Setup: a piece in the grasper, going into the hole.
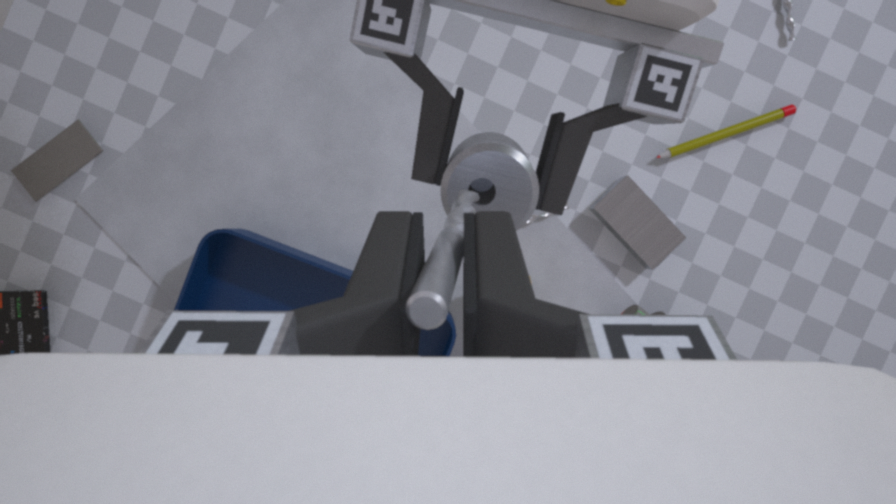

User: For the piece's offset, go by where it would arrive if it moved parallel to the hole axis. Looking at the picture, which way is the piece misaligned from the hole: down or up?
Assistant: Down

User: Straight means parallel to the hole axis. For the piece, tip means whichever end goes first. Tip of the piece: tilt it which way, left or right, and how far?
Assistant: 3° to the left

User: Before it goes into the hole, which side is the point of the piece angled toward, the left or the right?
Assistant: It's angled toward the right.

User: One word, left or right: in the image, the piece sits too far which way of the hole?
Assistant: left

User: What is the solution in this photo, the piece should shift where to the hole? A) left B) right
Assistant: B
